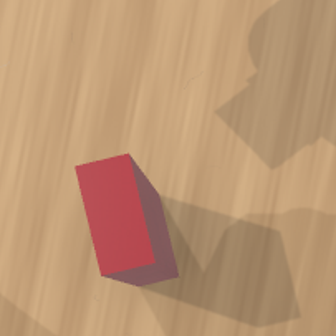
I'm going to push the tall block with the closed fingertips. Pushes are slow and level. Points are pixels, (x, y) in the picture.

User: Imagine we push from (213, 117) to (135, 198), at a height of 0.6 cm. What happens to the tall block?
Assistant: It slides, and turns counterclockwise by about 20° (seen from above).
